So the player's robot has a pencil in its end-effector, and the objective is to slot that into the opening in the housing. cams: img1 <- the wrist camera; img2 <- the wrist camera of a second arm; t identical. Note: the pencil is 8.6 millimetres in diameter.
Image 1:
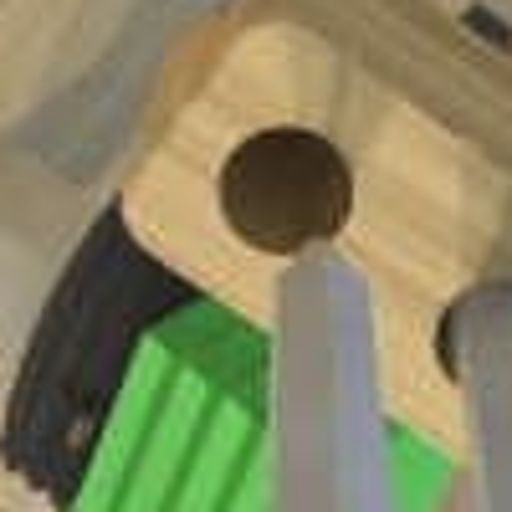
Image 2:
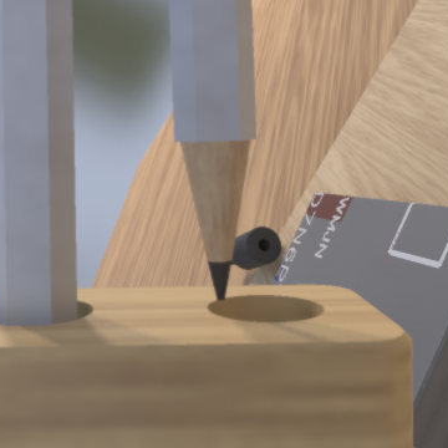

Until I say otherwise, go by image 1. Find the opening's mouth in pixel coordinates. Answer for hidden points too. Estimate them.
(286, 192)
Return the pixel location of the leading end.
(316, 236)
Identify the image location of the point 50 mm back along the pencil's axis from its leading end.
(328, 474)
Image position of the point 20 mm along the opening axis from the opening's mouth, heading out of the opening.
(279, 267)
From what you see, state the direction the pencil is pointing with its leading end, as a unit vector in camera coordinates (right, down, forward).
[-0.06, -0.35, 0.94]
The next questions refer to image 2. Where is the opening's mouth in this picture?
(265, 307)
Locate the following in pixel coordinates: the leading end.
(220, 299)
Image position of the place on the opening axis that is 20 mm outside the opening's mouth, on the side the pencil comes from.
(262, 113)
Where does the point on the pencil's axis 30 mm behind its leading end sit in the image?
(210, 12)
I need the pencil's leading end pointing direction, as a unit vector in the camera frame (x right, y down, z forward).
[0.04, 1.00, 0.03]
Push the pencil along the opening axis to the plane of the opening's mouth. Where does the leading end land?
(221, 304)
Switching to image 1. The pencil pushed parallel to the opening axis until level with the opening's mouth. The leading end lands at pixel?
(316, 234)
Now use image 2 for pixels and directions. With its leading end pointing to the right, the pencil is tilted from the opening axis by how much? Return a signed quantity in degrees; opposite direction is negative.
+1
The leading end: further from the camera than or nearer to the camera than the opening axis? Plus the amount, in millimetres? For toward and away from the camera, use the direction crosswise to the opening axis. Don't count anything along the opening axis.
further, 1 mm
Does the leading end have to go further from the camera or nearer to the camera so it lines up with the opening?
nearer
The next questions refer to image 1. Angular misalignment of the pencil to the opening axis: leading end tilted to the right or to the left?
left
